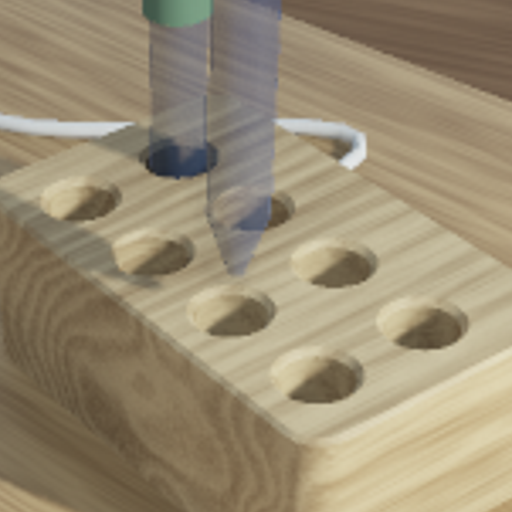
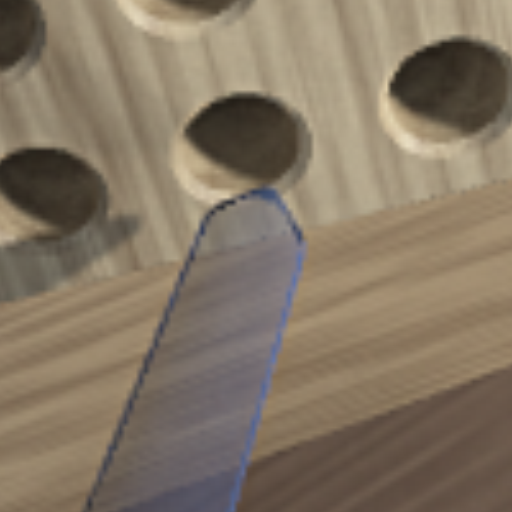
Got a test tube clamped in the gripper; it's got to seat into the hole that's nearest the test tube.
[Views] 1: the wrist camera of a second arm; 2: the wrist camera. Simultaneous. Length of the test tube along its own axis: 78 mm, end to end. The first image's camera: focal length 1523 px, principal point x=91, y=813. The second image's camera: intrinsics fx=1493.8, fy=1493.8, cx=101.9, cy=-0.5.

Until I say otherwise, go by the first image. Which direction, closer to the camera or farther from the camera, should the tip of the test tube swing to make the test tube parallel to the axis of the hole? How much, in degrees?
farther, 18°
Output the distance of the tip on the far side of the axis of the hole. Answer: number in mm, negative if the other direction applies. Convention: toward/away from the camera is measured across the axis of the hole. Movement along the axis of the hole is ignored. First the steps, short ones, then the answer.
The first image: tip at x=236, y=273, hole at x=231, y=310
The second image: tip at x=267, y=197, hole at x=241, y=151
Let g be the gap along the axis, d the offset away from the first image's camera, and s the offset to the right in the first image
s ≈ 0.7 mm
In the first image it looks 6.0 mm out along the axis: 0.83 g + 0.56 d = 6.0
In the second image it looks 1.8 mm across the axis (right is positive): -0.84 d + 0.54 s = 1.8
Solving: g = 8.4 mm, d = -1.7 mm
Answer: -1.7
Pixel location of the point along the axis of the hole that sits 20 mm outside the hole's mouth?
x=233, y=205
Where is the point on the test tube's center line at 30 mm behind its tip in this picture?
x=243, y=82
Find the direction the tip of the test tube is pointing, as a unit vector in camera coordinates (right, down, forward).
[0.01, 0.83, 0.56]
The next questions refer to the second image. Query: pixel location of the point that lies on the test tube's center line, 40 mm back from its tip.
x=187, y=430
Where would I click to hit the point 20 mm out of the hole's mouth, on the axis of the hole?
x=261, y=268
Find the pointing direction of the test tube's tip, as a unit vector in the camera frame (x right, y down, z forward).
[0.26, -0.36, 0.89]
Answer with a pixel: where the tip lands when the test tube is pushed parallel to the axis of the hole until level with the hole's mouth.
x=258, y=151
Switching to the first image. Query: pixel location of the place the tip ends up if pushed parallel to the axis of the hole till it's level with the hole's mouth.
x=234, y=316
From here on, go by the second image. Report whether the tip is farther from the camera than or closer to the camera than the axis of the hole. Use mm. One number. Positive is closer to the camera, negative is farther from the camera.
-0.4
